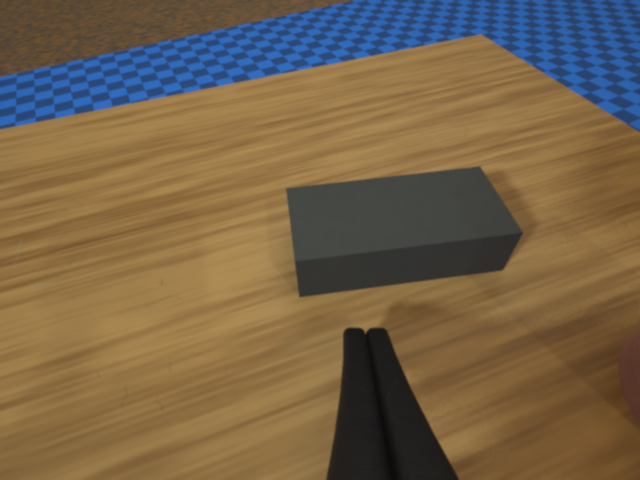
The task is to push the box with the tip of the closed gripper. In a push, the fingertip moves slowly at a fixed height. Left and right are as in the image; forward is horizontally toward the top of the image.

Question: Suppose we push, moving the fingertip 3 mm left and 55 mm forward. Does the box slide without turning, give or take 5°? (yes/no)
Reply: no

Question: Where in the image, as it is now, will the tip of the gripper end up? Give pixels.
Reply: [348, 225]

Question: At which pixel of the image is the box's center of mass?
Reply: [393, 229]

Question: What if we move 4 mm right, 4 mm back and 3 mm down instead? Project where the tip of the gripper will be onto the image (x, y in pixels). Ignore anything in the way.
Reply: [376, 362]

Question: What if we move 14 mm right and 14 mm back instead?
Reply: [413, 389]
